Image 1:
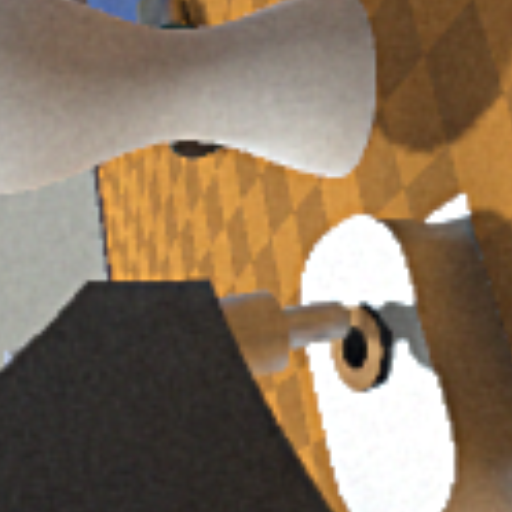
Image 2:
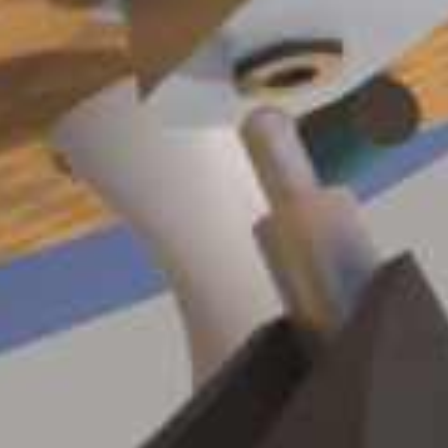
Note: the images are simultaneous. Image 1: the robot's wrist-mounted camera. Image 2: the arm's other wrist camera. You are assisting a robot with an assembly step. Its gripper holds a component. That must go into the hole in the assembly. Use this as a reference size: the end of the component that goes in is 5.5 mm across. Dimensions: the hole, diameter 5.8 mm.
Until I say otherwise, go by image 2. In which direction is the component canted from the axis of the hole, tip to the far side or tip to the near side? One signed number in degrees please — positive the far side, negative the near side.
+3
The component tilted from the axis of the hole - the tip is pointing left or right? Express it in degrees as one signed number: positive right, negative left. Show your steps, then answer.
Tip at (259, 115)
20 mm back along its center line: (337, 294)
If it were straight, that would be at (305, 307)
The difference has a component of 34.3 px right
At about 10.32 px/mm, that's 34.3 / 10.32 = 3.3 mm
Its back end leans asin(3.3 / 20) = 9° that way, so its tip points left
Final answer: -9
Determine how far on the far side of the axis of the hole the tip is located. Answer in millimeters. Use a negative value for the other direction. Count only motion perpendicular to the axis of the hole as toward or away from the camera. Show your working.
Image 2: tip at (259, 115), hole at (290, 77)
Image 1: tip at (342, 317), hole at (354, 348)
Let g be the gap along the axis, d the offset away from image 2's camera, and s the offset to the right in image 2
s ≈ -4.0 mm
In image 2 it looks 2.9 mm out along the axis: 0.94 g + 0.33 d + 0.01 s = 2.9
In image 1 it looks -4.0 mm across the axis (down is positive): -0.61 d + 0.79 s = -4.0
Solving: g = 2.6 mm, d = 1.4 mm
Final answer: +1.4
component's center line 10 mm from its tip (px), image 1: (275, 330)
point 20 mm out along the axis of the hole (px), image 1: (221, 349)
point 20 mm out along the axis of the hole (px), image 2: (338, 269)
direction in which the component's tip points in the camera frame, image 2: [-0.40, -0.88, 0.28]
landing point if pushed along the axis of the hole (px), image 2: (253, 91)
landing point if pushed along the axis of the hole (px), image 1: (359, 317)
